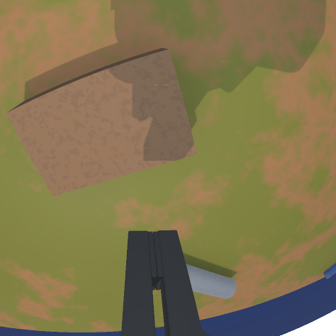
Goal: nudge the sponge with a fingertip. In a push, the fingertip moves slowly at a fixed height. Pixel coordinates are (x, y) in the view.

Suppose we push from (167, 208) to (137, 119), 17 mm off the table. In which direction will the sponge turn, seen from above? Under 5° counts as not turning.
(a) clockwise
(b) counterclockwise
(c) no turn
b

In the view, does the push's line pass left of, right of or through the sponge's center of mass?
Right of it

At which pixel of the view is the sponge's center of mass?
(103, 123)

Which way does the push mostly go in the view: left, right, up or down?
up
